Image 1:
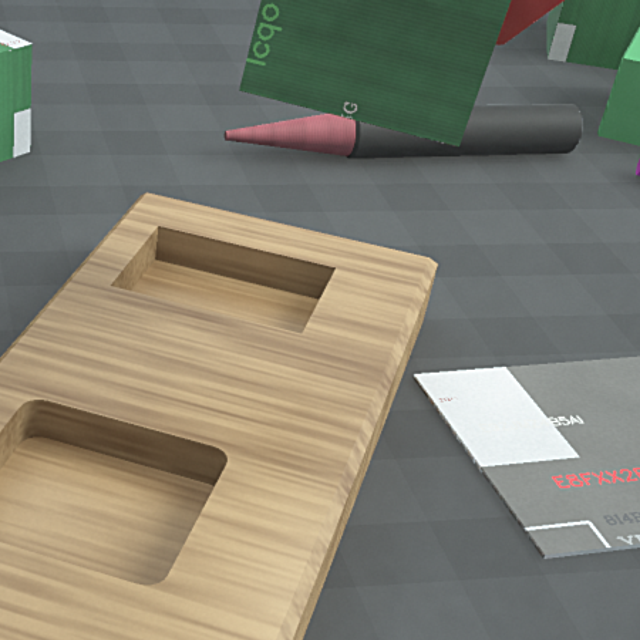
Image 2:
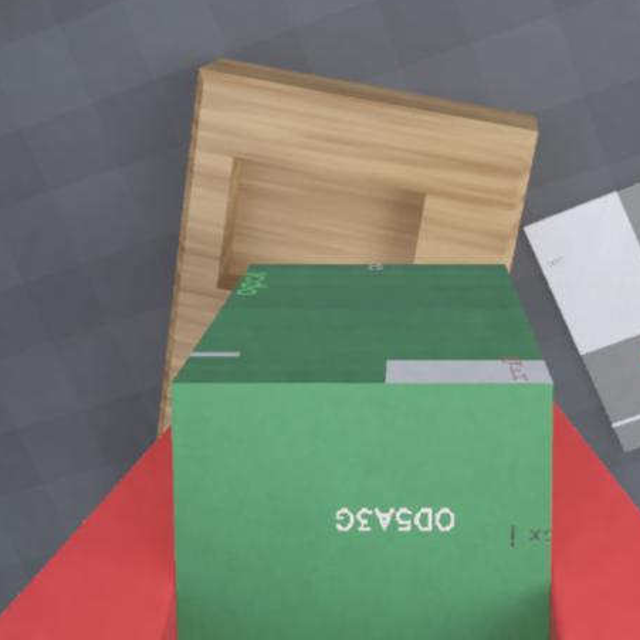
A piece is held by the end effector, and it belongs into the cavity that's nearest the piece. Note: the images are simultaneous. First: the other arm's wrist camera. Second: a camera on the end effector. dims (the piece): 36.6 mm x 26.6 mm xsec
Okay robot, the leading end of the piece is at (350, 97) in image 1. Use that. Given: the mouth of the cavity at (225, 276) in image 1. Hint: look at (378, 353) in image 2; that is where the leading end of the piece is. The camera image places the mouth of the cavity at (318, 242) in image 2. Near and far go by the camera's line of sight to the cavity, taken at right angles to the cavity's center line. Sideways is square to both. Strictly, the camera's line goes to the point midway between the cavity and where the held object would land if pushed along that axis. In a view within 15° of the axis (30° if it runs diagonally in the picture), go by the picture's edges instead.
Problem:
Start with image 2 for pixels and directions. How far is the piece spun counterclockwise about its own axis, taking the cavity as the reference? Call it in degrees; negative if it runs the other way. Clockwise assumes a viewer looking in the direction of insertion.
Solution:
10
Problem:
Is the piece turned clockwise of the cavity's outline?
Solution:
No.
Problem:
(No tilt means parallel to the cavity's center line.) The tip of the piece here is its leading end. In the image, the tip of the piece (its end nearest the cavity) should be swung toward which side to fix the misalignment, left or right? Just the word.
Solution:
right
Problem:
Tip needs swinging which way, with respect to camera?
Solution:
Toward the camera.
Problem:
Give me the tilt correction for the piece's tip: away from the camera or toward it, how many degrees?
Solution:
Toward the camera, 8°
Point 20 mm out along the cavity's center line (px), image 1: (239, 178)
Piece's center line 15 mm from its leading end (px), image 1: (378, 5)
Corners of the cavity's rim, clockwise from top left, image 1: (158, 225), (336, 267), (301, 333), (110, 285)
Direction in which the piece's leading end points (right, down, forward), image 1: [-0.20, 0.79, 0.57]
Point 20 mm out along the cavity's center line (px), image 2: (292, 285)
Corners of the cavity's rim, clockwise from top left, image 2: (233, 156), (426, 193), (402, 326), (216, 288)
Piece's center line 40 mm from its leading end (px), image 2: (362, 514)
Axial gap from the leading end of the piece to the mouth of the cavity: 37.9 mm
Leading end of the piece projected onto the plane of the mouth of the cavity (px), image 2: (407, 254)
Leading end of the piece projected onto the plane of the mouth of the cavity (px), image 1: (313, 295)
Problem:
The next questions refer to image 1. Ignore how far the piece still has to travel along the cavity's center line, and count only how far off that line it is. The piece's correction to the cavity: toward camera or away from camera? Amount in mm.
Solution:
Away from camera, 2.2 mm.
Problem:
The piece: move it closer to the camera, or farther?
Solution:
Farther
